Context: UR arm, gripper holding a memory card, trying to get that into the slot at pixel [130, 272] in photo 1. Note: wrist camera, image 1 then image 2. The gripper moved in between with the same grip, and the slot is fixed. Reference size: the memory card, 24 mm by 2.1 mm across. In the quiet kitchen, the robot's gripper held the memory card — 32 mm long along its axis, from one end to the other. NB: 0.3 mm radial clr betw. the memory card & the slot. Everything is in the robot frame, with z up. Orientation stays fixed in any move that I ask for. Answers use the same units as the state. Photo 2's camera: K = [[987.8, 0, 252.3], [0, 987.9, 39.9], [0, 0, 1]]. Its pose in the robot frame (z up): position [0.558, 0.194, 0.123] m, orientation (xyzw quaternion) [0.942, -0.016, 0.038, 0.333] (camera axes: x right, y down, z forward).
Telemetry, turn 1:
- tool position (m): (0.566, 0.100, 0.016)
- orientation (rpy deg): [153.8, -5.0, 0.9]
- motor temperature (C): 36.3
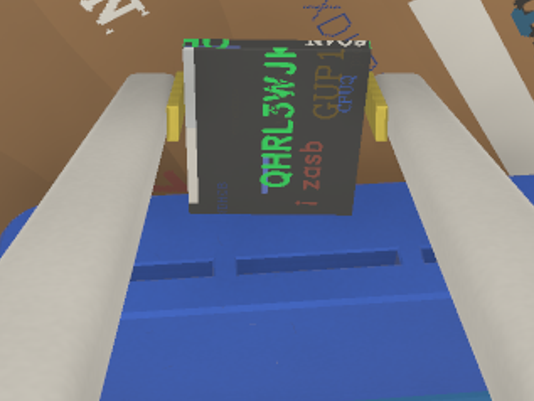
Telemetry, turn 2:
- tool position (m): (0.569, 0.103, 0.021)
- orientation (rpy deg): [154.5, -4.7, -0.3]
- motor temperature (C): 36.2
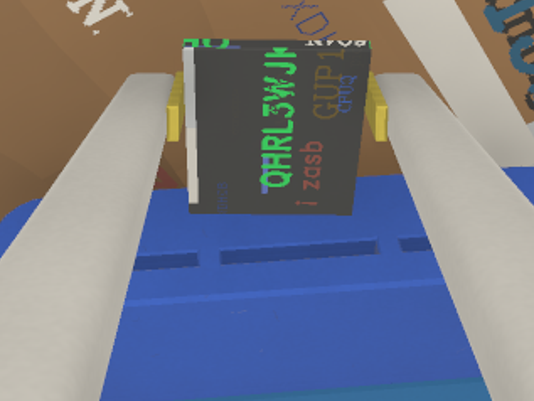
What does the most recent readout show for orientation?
[154.5, -4.7, -0.3]
